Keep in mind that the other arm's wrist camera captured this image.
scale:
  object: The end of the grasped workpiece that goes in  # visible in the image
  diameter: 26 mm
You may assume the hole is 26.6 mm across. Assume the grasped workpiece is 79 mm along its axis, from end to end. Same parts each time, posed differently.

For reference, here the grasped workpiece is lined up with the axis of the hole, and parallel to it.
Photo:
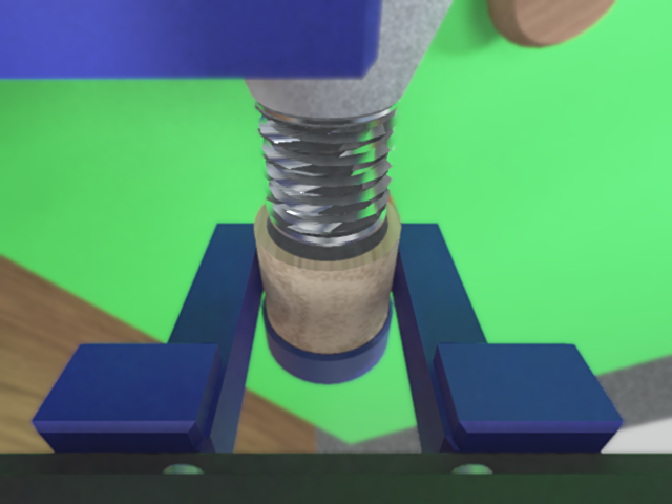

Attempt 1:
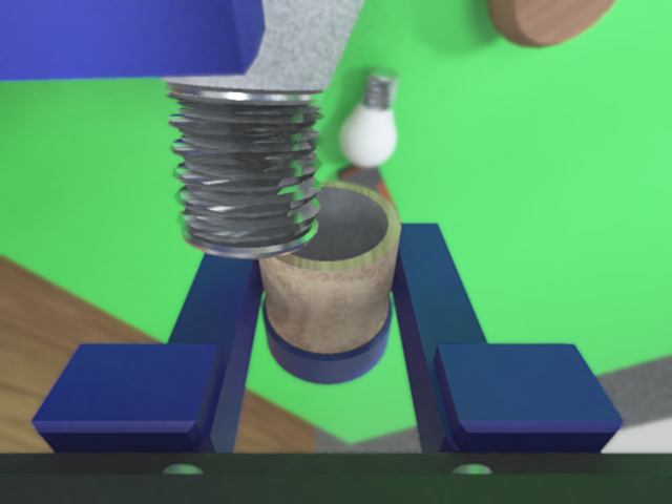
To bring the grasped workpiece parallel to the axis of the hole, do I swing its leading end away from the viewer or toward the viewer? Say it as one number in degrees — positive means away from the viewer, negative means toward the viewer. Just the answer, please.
15
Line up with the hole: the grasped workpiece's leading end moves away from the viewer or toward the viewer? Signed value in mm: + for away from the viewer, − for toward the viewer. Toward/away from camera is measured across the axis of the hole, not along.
8.8
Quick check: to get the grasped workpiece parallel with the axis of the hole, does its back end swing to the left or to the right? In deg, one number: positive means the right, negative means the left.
-5
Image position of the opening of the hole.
(327, 219)
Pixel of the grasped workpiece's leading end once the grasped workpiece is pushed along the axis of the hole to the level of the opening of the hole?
(254, 252)
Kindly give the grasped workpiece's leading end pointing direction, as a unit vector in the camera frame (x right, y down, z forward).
[-0.06, 0.90, 0.43]

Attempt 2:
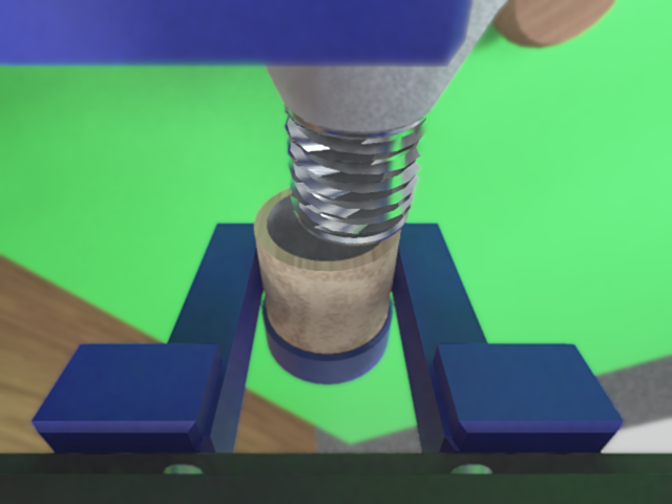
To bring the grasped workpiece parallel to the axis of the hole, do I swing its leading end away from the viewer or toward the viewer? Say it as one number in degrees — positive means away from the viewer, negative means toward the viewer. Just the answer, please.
-7
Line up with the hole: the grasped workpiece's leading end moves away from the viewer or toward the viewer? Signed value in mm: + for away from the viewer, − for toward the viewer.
-1.7
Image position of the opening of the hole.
(327, 219)
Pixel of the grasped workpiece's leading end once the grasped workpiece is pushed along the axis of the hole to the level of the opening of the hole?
(350, 215)
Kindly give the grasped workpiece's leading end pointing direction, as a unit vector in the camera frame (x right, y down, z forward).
[0.00, 0.67, 0.74]

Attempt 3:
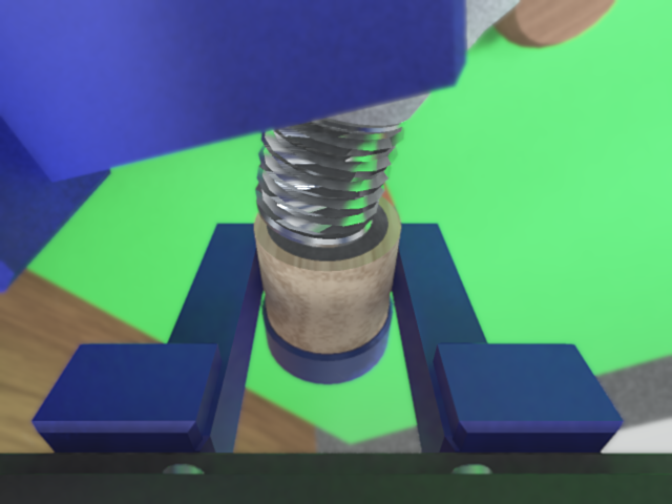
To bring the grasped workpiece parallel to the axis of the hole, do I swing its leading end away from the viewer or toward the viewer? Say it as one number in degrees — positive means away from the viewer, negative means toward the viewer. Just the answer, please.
0
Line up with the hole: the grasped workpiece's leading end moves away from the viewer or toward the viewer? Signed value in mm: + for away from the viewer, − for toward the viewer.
-0.2
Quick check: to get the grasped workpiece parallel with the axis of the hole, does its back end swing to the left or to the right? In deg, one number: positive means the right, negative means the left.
-12
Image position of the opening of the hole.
(327, 219)
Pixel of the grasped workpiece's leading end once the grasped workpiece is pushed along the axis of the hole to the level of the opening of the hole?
(314, 219)
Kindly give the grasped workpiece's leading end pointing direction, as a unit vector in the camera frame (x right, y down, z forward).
[-0.20, 0.73, 0.65]

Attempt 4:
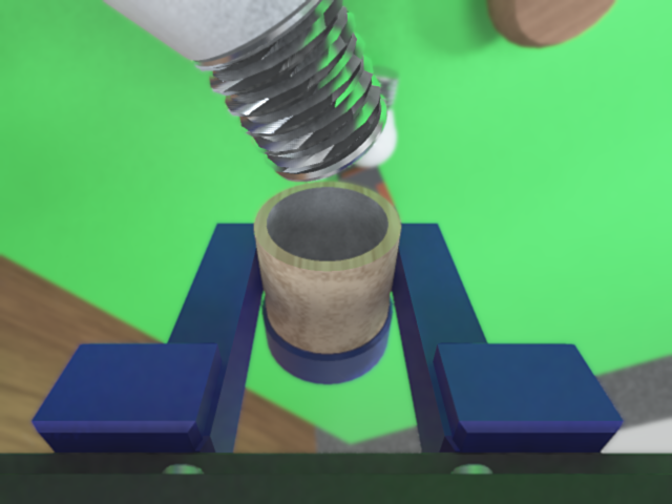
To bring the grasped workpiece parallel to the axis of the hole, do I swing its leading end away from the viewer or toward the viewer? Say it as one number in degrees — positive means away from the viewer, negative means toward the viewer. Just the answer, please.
-11
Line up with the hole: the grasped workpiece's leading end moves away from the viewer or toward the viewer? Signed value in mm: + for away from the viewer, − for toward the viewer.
-3.6
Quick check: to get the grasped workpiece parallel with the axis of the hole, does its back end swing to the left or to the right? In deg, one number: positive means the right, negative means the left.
25
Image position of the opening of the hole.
(327, 219)
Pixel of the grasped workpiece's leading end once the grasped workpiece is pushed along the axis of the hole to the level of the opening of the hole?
(327, 210)
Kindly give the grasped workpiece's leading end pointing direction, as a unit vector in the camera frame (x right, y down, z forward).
[0.42, 0.56, 0.71]

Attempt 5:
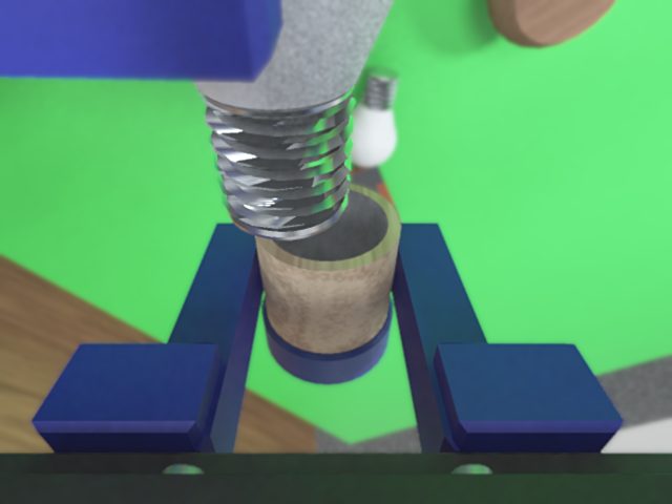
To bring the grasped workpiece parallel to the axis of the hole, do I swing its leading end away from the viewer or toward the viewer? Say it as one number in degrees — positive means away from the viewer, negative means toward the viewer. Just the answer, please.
-4
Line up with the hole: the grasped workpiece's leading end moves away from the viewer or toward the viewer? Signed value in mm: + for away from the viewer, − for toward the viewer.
0.5
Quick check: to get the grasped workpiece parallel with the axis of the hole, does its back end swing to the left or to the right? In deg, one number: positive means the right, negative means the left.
0
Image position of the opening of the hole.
(327, 219)
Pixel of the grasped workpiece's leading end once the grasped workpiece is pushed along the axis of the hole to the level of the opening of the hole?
(289, 222)
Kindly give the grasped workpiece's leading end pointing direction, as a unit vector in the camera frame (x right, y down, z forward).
[-0.01, 0.71, 0.71]

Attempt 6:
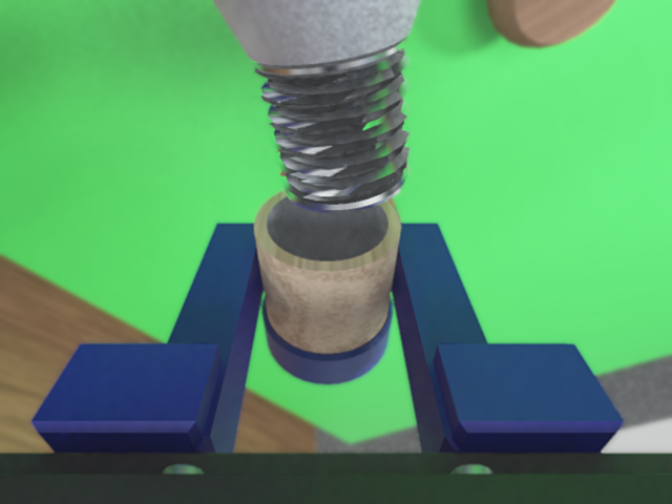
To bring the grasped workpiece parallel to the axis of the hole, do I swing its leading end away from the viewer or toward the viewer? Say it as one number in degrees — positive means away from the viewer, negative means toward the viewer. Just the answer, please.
1
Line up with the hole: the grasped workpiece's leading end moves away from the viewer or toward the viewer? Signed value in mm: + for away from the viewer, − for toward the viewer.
-0.4
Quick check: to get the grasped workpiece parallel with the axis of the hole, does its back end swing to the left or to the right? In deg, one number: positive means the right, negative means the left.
8
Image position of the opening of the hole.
(327, 219)
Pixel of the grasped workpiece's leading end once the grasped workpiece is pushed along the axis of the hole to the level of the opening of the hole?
(344, 219)
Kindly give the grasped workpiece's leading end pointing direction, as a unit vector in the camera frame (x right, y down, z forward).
[0.14, 0.76, 0.63]

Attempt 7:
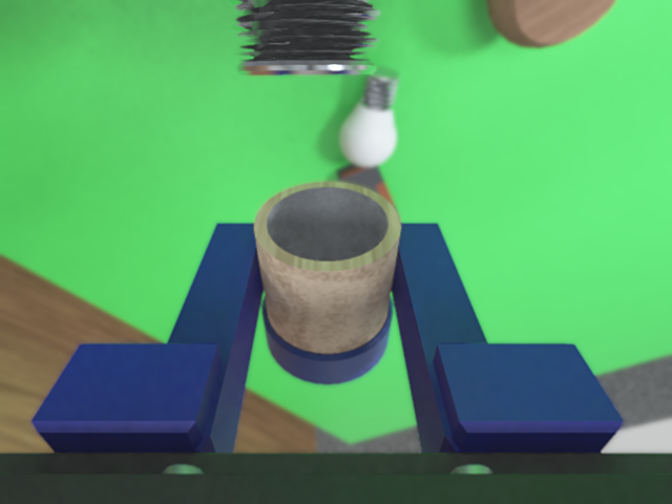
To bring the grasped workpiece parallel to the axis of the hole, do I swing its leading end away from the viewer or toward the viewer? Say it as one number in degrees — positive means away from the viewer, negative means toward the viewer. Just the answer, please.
17
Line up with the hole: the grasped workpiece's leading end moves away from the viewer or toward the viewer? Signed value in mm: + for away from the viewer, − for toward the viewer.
-5.8
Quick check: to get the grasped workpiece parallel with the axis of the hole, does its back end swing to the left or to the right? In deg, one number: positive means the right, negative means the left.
0
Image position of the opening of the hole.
(327, 219)
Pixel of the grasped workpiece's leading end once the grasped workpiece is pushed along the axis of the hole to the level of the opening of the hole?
(311, 204)
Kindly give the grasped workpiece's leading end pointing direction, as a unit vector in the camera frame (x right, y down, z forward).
[0.01, 0.91, 0.40]
